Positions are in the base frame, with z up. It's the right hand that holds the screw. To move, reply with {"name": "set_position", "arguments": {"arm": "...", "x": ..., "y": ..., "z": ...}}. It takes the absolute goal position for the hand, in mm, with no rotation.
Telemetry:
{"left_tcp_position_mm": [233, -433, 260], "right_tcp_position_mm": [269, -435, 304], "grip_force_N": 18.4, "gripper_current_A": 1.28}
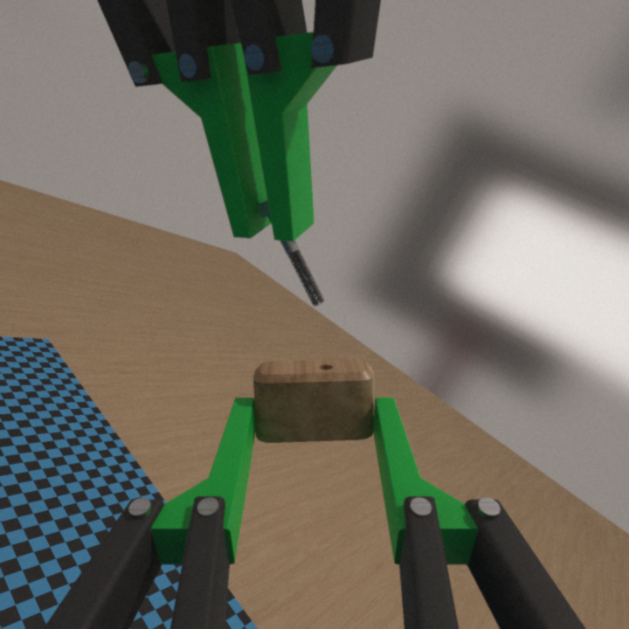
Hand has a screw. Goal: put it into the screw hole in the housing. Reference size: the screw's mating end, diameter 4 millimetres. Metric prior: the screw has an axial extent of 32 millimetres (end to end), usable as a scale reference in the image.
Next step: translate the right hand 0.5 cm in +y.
{"name": "set_position", "arguments": {"arm": "right", "x": 269, "y": -430, "z": 304}}

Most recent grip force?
18.4 N
